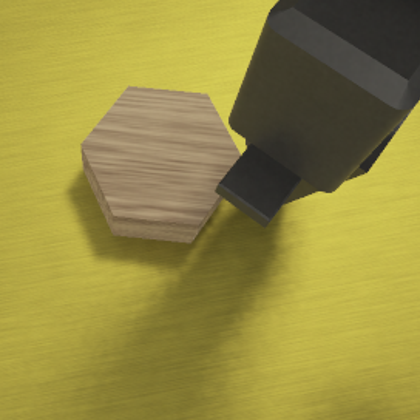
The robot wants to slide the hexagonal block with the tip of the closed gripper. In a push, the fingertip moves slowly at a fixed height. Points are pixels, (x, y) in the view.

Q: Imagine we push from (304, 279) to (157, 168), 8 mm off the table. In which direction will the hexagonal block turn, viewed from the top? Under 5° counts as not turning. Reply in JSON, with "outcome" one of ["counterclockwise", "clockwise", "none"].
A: {"outcome": "none"}
